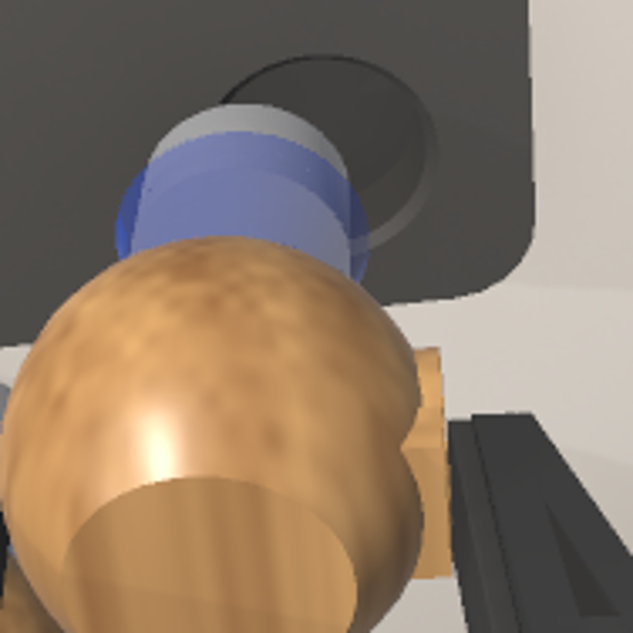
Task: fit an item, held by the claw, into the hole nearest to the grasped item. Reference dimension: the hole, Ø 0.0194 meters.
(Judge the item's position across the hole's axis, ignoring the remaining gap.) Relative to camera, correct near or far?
Near
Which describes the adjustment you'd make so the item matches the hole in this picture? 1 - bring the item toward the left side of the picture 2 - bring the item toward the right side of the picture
2
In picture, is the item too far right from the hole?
No
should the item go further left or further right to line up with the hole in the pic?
further right
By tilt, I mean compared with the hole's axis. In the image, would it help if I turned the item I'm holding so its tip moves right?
No
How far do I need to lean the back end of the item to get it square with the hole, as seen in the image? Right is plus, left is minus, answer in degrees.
4.9°
